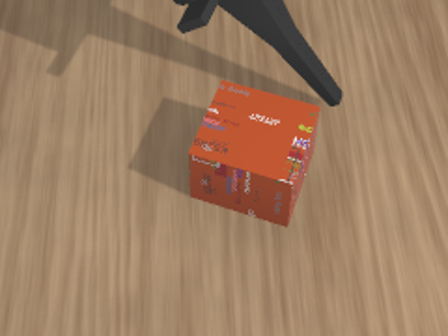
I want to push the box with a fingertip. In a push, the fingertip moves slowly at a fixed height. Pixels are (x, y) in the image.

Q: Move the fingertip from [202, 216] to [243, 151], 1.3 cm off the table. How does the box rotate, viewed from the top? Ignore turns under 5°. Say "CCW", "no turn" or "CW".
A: CW
